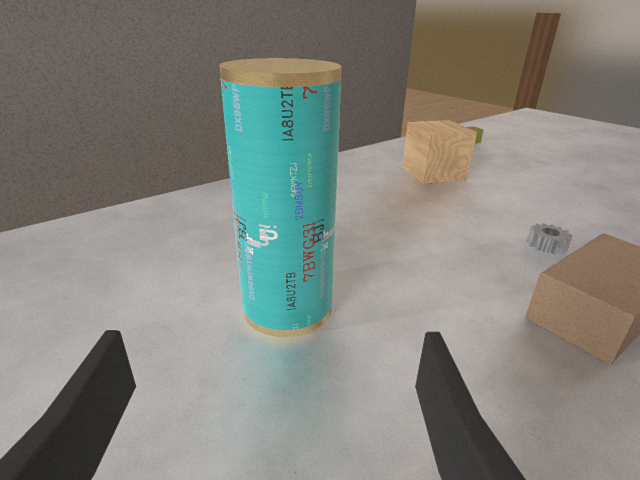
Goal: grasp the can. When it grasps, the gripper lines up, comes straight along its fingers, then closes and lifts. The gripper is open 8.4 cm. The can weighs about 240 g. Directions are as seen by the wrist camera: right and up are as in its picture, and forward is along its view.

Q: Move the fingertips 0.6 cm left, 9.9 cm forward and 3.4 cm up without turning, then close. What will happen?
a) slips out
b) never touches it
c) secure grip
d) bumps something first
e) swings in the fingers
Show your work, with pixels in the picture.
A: Open fingertips: [204, 240] and [363, 241]
Their height above the table: 4.8 cm
Way in: clear.
The fingers overlap it by 2.1 cm from their tips.
Width at the pads: 5.1 cm
Once gripped, the pads press on it about 10° from head-on.
Weight: about 240 g
Center of mass: [284, 204]
The pads can hold that.
Answer: c

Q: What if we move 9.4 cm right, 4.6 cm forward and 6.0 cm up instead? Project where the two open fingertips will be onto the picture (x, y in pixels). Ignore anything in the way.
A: [416, 175] and [623, 178]

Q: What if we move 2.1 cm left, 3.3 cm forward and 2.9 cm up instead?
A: [111, 254] and [340, 255]

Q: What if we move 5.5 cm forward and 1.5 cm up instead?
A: [189, 286] and [388, 287]

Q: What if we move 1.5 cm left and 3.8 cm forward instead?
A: [135, 331] and [355, 332]

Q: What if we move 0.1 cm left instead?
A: [125, 360] and [416, 361]

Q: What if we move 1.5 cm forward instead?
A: [150, 347] and [408, 348]

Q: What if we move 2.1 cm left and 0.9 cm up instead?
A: [57, 327] and [349, 328]
